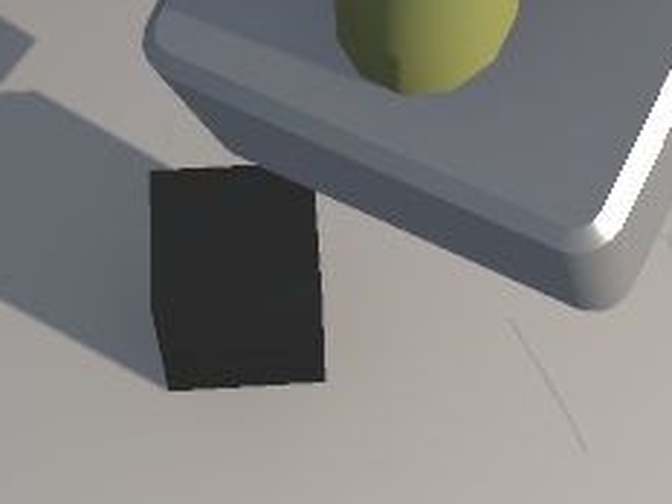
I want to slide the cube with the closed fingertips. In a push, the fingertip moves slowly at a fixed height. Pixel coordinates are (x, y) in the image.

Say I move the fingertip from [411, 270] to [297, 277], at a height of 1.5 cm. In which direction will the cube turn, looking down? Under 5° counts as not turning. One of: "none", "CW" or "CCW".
none
